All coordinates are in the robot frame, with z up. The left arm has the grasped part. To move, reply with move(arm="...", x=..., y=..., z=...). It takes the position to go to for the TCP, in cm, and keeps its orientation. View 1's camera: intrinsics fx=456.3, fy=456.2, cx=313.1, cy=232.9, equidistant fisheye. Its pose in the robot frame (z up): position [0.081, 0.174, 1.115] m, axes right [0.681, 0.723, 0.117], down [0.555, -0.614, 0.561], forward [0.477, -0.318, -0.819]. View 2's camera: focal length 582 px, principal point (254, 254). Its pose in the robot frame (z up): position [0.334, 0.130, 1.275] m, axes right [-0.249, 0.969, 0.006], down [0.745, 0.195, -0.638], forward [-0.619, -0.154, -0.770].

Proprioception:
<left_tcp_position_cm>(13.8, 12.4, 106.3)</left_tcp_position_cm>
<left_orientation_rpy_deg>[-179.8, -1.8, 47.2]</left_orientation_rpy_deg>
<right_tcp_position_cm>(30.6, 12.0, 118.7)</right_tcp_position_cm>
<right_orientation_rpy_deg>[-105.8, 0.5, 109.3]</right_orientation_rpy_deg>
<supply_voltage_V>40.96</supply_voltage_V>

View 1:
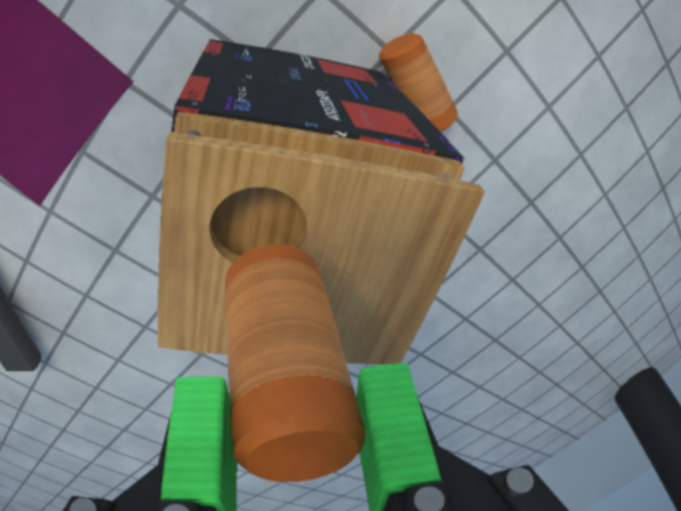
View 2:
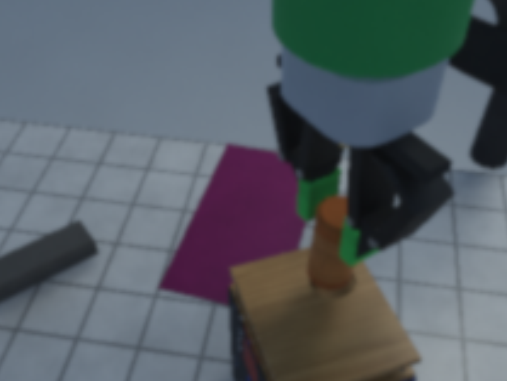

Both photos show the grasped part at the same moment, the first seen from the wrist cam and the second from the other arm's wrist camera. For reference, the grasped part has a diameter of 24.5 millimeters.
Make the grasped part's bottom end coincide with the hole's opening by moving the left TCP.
move(arm="left", x=13.1, y=12.6, z=105.0)
